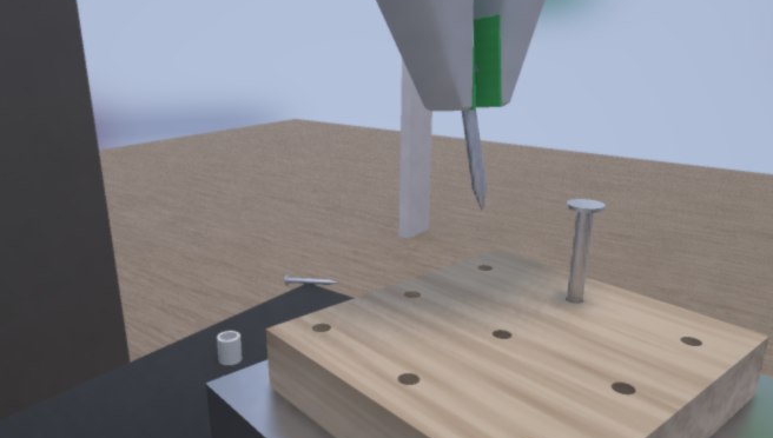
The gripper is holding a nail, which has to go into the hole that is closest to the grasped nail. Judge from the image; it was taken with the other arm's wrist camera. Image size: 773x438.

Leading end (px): (482, 209)
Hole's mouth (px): (485, 267)
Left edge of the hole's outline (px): (477, 267)
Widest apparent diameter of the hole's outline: 16 px
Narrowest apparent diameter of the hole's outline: 6 px
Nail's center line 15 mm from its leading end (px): (474, 153)
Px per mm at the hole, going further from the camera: 1.3
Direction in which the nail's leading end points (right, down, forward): [0.15, 0.99, 0.08]
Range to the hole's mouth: 17.7 cm
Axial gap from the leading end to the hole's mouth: 17.9 mm
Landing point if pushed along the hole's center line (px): (478, 272)
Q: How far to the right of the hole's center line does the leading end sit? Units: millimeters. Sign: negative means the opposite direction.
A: -1.7
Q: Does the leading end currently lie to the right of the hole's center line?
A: No
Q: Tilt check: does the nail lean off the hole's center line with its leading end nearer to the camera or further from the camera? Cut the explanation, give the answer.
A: Nearer
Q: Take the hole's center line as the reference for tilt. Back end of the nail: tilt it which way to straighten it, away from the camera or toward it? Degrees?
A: Toward the camera, 13°
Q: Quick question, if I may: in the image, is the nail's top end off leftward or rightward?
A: It is off 11° leftward.
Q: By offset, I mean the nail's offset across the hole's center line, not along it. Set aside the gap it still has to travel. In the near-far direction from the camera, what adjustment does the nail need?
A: Move it farther from the camera.
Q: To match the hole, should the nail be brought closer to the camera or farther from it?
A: Farther
